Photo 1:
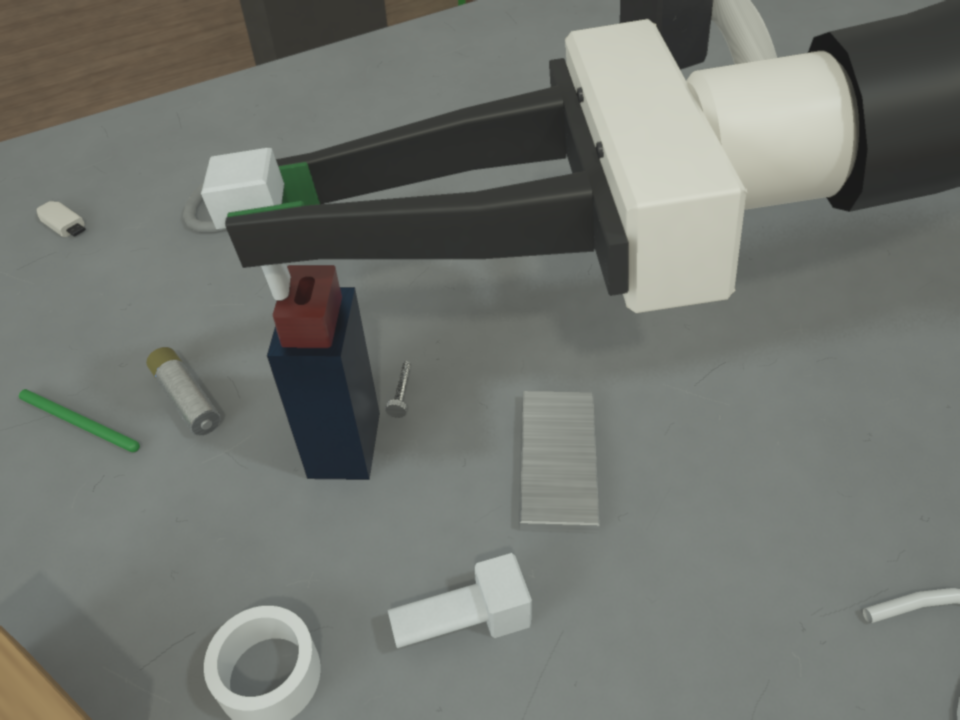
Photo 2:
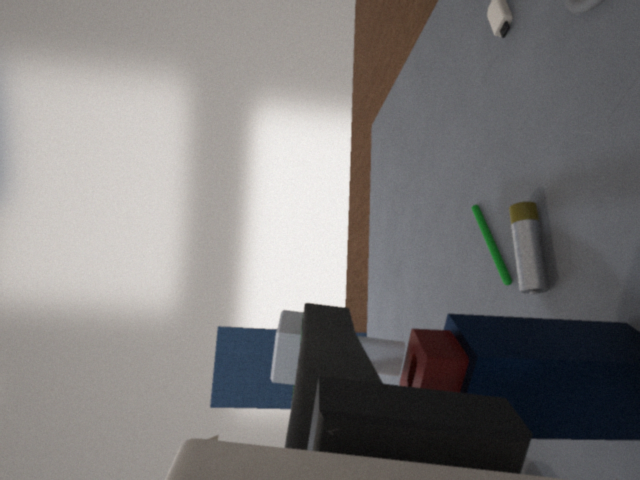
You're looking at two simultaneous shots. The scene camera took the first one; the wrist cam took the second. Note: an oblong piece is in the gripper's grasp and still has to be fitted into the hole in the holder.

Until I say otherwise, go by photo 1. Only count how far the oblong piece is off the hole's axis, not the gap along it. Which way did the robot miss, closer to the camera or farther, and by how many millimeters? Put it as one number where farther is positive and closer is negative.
+2.5 mm

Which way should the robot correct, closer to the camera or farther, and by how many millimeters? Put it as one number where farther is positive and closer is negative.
-2.5 mm

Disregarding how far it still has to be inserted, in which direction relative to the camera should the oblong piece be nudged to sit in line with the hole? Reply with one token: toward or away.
toward

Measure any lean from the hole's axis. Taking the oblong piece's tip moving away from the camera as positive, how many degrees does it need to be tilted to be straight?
3.5°

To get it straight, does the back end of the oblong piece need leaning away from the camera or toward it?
Toward the camera

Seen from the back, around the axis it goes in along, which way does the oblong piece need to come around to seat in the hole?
Clockwise

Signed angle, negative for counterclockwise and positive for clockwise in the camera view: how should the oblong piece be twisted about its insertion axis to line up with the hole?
7.7°

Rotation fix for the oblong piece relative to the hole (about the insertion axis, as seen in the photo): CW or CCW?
CW

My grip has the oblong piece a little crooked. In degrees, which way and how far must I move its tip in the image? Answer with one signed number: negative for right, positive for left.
4.2°

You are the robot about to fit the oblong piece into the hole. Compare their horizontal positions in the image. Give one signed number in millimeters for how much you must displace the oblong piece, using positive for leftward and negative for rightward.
-7.3 mm

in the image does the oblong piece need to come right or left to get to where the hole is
right

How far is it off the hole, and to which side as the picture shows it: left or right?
7.3 mm to the left
